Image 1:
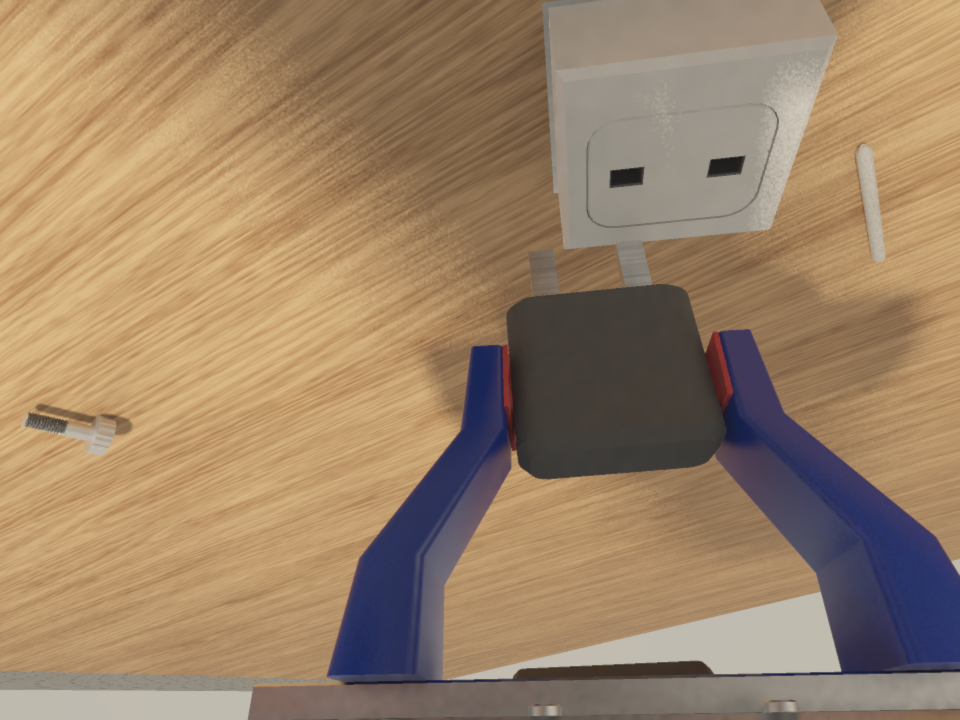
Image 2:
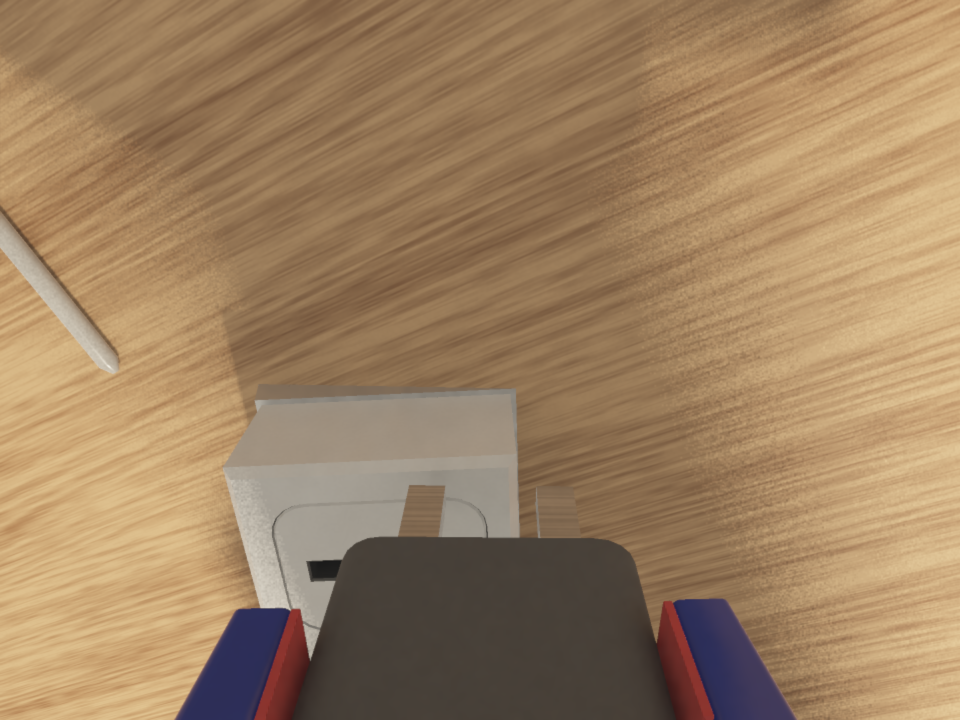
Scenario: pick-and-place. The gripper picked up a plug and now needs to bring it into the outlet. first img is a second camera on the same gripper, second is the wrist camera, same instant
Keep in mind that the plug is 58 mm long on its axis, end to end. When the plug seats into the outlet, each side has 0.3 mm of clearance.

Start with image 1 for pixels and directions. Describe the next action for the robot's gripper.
Swing the plug's back end 2° left, pivoting on its leading end. Move the plug 24.1 mm right and 15.3 mm towards the camera. Then slide it straight in.
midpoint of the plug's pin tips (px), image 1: (583, 249)
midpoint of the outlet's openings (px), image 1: (675, 172)
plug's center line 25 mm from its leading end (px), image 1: (598, 329)
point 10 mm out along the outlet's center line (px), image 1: (683, 203)
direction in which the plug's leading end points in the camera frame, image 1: [-0.05, -0.83, 0.55]
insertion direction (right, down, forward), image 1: [-0.01, -0.85, 0.53]
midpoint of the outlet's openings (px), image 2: (385, 568)
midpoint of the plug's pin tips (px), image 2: (490, 493)
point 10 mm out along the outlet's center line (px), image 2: (377, 609)
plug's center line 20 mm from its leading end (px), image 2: (488, 580)
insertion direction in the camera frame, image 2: [-0.02, -0.43, 0.90]
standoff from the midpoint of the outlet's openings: 3.4 mm
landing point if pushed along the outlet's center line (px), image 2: (490, 481)
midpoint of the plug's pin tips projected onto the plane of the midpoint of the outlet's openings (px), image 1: (582, 239)
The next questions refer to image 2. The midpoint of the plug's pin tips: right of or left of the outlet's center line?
right
